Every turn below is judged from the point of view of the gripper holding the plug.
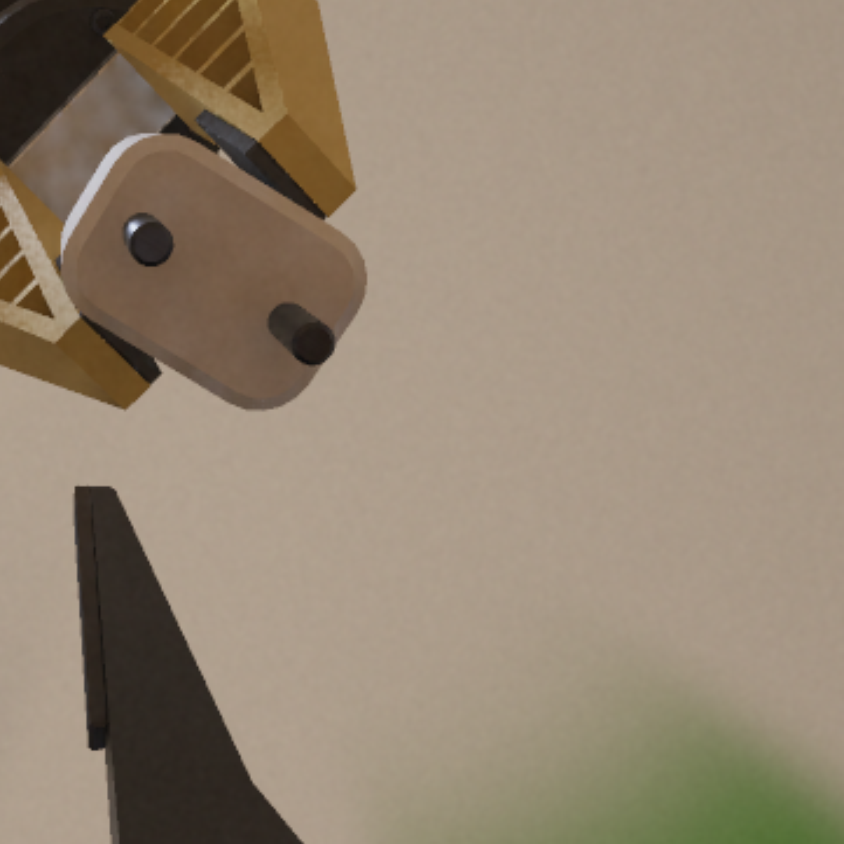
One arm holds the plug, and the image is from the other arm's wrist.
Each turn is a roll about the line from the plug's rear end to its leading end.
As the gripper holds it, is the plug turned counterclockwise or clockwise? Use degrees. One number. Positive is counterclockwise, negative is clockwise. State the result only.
-14

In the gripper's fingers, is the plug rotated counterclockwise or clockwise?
clockwise
